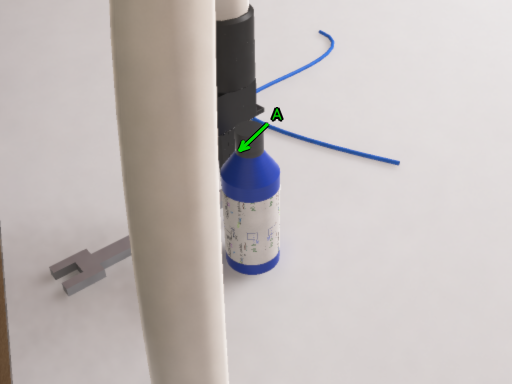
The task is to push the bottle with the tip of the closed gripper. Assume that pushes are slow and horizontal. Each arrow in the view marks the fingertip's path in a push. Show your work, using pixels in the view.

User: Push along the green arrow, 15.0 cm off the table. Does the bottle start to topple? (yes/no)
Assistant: Center of mass: [251, 207]
Path: [267, 124] to [240, 150]
The push is 15.0 cm up, and the edge of the base is 3.0 cm past the center of mass.
Tipping takes table friction over about 0.2, and most tables have more.
Answer: yes
